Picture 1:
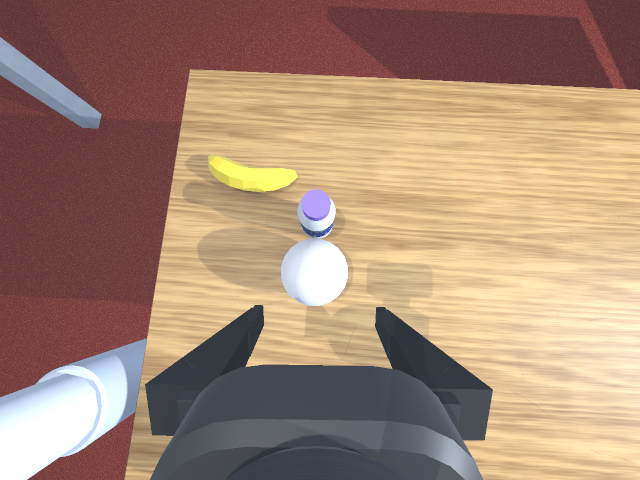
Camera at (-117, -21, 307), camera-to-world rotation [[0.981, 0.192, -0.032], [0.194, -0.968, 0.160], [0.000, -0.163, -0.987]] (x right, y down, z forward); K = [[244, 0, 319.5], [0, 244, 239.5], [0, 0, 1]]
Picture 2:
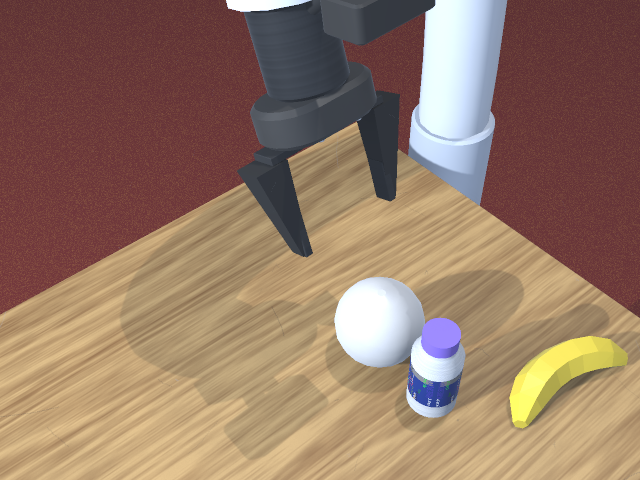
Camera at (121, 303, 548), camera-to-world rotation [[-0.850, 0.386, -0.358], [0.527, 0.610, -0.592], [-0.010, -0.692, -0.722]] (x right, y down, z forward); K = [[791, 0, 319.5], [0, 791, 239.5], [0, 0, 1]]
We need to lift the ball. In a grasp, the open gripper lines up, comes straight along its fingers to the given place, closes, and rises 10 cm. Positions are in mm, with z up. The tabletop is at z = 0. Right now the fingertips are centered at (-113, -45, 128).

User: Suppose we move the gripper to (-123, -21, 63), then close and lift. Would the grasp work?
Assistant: No

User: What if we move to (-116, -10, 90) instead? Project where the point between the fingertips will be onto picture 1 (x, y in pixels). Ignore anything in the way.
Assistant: (323, 268)

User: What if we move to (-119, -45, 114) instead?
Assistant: (311, 311)

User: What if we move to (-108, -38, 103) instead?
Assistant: (327, 304)

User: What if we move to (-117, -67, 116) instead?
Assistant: (308, 342)

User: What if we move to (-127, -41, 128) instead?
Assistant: (301, 305)

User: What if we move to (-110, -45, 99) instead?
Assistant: (322, 311)

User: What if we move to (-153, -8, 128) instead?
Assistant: (276, 254)
